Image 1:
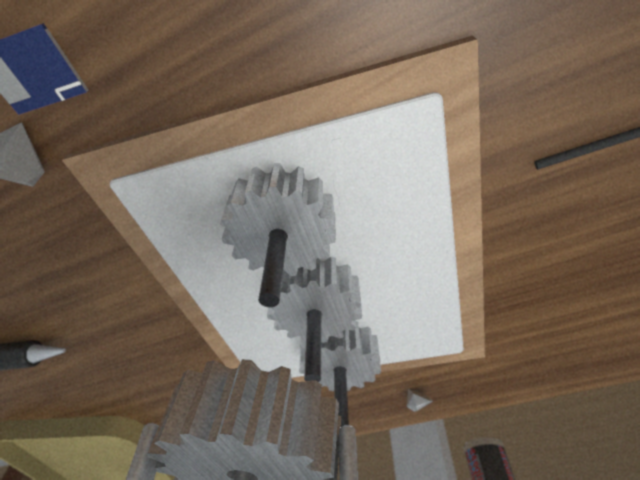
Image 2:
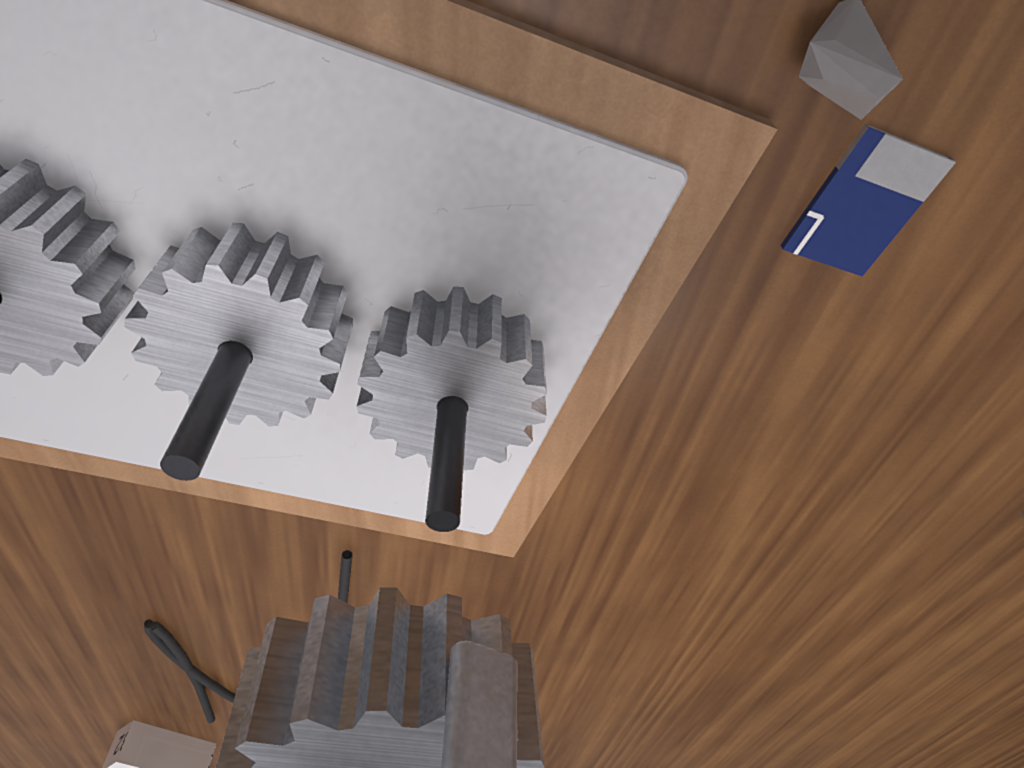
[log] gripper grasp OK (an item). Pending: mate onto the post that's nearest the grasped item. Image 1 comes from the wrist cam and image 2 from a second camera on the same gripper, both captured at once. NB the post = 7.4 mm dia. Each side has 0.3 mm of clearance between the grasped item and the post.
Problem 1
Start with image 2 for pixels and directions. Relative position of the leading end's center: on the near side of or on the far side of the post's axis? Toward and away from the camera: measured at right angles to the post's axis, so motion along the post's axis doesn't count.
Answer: near side

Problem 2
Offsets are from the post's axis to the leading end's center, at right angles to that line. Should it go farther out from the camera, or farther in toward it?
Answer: Farther out from the camera, 2.9 mm.

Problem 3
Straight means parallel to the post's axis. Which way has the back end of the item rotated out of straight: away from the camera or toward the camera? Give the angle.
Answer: Toward the camera, 5°

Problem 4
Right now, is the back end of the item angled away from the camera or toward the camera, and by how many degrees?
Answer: Toward the camera, 5 degrees

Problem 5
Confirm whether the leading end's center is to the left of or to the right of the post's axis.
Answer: left

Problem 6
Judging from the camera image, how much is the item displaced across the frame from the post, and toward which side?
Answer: 6.1 mm toward the left

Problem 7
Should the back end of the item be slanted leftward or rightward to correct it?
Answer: It should be slanted leftward.

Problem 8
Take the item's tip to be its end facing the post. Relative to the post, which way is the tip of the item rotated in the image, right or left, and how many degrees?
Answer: Left, 3 degrees
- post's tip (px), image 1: (268, 300)
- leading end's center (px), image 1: (258, 406)
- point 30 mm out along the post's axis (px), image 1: (257, 381)
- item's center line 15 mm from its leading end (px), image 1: (245, 463)
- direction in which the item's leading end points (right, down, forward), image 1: [0.10, -0.64, 0.76]
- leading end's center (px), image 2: (393, 673)
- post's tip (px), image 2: (442, 521)
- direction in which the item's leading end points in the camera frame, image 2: [-0.06, -0.61, 0.79]
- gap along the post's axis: 34.0 mm
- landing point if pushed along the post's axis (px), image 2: (414, 510)
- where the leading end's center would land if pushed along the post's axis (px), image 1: (271, 313)

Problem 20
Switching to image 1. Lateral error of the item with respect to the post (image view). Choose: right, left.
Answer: Right

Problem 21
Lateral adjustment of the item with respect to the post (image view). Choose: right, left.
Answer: Left
